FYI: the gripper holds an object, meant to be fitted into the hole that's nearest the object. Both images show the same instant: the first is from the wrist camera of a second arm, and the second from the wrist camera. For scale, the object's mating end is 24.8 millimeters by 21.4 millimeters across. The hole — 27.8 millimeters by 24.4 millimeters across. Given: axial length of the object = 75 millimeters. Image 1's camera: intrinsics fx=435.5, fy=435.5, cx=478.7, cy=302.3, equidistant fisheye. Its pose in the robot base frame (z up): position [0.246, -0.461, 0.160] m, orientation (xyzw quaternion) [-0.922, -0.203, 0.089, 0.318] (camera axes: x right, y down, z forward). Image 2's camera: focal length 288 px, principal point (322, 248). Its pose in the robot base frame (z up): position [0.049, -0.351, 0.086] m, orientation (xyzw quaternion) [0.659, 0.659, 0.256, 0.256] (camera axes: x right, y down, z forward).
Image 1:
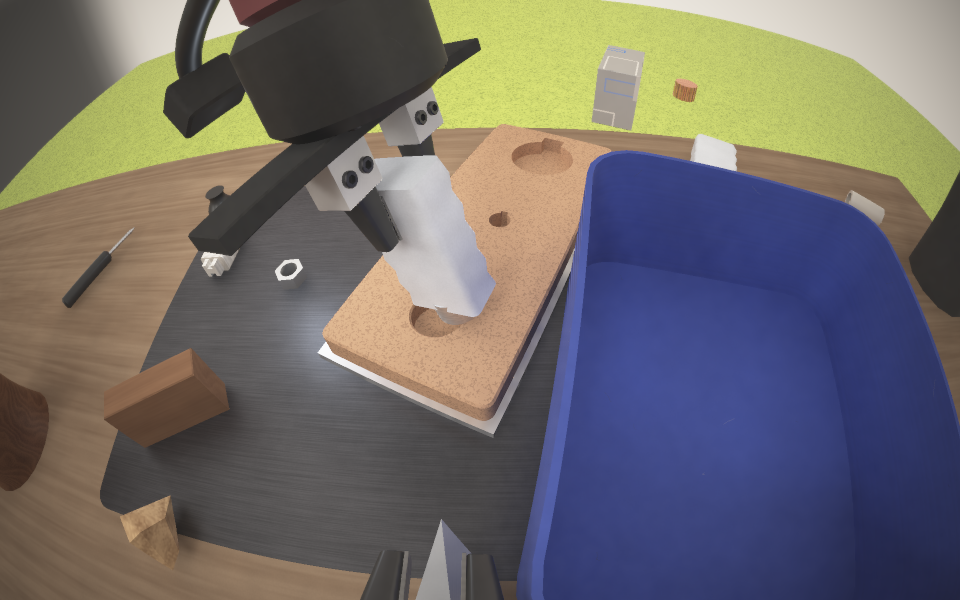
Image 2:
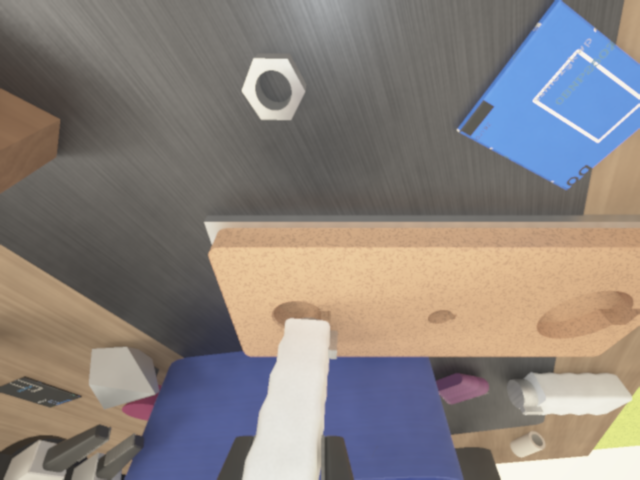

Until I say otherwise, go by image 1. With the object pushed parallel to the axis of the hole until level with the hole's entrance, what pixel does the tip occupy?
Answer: (461, 310)
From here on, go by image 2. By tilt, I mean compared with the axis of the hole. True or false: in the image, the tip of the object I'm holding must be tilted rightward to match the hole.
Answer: False
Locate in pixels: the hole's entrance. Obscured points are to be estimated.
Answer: (297, 317)
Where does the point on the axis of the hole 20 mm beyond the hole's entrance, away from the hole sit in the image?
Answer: (295, 354)
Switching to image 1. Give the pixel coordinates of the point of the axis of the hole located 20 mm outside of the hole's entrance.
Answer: (431, 285)
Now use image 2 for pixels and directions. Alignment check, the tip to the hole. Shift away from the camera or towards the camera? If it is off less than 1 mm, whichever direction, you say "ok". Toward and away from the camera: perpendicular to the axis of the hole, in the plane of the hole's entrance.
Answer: towards
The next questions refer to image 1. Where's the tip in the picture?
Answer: (460, 306)
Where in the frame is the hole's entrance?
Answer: (436, 313)
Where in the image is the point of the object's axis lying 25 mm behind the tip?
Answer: (440, 269)
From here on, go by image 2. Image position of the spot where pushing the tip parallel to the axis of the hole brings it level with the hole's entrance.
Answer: (310, 327)
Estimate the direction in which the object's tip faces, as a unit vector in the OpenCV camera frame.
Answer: [0.09, -0.46, 0.88]
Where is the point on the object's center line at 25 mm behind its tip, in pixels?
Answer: (303, 373)
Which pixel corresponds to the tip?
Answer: (310, 332)
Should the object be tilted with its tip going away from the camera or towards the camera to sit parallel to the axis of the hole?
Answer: towards
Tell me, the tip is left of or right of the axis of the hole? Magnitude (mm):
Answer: 6.8 mm right
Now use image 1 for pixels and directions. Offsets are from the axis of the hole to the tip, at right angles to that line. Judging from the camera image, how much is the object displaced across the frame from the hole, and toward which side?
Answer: 11.2 mm toward the right
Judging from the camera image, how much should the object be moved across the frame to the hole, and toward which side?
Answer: 11.2 mm toward the left
